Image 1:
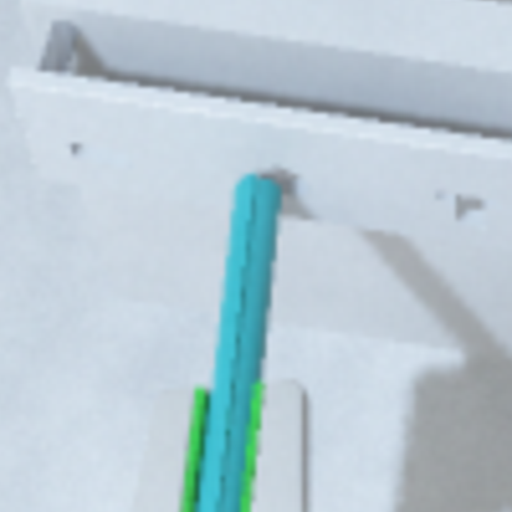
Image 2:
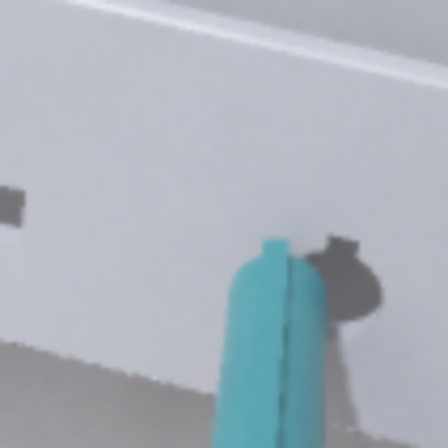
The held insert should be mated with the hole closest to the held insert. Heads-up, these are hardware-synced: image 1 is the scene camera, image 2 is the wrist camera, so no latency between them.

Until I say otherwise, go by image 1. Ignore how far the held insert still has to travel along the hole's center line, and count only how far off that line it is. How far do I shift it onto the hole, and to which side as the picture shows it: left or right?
4.2 mm to the right
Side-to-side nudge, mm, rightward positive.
4.2 mm
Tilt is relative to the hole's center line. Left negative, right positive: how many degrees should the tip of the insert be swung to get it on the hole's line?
7°
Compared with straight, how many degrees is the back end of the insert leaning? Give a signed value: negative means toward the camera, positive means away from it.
-6°
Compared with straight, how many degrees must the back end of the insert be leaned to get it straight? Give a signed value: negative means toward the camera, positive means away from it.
+6°
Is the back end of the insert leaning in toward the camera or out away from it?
toward
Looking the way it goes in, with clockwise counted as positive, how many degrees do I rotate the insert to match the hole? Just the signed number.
+12
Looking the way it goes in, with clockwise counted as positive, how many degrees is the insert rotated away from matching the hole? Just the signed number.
-12
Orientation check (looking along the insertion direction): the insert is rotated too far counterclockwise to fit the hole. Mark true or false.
True
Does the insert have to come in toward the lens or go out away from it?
in
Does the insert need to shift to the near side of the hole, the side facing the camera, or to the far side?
near
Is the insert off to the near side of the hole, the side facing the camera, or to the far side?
far
